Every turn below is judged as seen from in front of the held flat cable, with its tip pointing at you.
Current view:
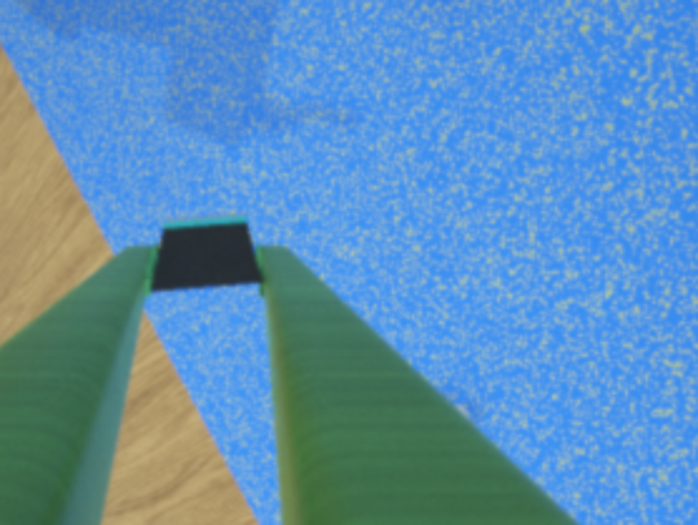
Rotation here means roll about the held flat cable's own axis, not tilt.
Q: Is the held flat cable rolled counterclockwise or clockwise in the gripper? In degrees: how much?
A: clockwise, 4°
